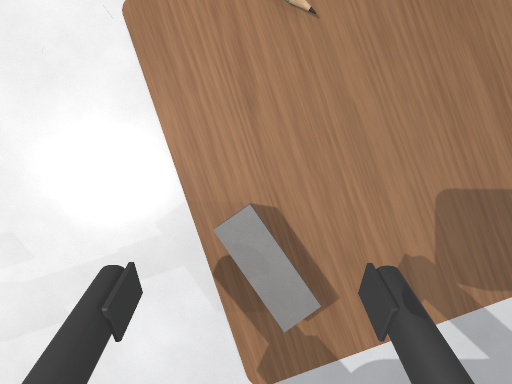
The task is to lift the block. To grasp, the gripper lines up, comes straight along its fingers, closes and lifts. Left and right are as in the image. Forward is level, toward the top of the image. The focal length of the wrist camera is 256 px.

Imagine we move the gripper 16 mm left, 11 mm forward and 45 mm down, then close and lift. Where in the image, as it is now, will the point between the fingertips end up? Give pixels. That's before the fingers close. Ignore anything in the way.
(223, 234)

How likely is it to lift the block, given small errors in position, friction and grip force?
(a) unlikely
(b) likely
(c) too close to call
c

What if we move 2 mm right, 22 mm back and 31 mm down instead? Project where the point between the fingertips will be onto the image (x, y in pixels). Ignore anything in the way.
(254, 301)

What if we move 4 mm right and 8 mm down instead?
(261, 271)

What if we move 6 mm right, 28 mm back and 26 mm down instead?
(263, 317)

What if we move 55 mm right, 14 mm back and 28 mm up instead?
(435, 352)

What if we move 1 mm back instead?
(251, 281)

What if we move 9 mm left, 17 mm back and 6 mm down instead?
(231, 313)

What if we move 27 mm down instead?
(251, 260)

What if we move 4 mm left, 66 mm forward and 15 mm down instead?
(242, 125)
